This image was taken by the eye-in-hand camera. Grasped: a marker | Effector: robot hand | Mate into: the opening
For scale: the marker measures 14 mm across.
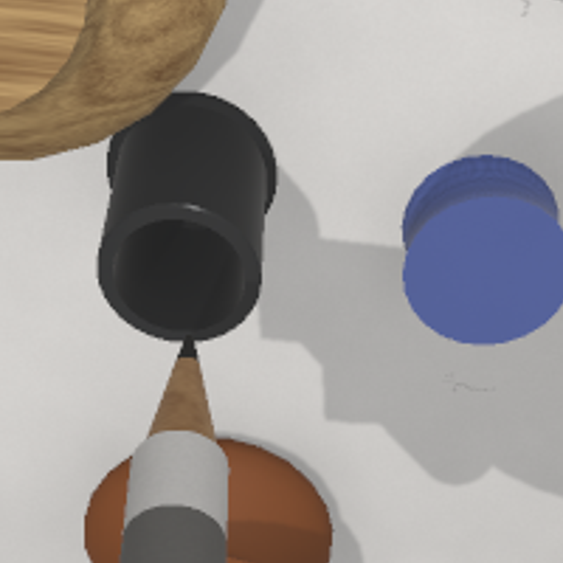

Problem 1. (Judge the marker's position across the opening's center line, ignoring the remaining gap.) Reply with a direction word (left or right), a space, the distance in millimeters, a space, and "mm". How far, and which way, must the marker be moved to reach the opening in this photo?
left 2.7 mm
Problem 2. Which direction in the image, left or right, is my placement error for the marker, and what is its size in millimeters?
Right, 2.7 mm
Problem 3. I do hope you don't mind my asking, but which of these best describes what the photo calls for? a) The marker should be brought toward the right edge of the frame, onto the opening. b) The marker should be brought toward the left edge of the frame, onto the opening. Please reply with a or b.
b
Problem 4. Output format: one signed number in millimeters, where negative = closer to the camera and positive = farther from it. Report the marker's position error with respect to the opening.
3.6
